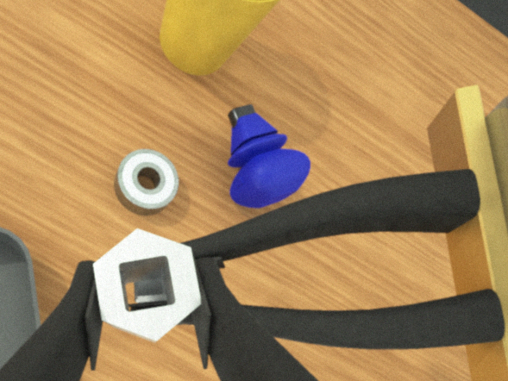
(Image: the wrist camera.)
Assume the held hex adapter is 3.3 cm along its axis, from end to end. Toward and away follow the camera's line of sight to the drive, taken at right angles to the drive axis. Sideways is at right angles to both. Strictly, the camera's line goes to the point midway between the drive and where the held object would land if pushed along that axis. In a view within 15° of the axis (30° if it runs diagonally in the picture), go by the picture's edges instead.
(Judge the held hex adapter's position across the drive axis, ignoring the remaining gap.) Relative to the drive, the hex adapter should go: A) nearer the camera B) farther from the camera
B
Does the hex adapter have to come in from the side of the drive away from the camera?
No
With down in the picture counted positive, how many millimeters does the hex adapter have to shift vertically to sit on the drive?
-5.4 mm
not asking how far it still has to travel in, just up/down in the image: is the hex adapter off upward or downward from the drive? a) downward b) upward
a
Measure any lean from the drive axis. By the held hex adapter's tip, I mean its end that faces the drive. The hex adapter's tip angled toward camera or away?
away
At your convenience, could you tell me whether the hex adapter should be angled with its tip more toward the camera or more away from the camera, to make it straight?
Toward
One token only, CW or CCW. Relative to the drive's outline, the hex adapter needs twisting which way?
CW
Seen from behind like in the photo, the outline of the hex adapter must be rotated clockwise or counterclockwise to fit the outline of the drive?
clockwise
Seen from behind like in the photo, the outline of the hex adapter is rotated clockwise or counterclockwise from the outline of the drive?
counterclockwise
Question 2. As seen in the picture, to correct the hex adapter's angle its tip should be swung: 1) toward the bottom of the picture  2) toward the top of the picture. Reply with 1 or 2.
2
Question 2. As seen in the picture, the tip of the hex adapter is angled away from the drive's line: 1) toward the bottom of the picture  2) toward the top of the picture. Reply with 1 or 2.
1
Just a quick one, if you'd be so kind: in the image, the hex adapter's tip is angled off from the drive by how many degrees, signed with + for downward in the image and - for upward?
+7°
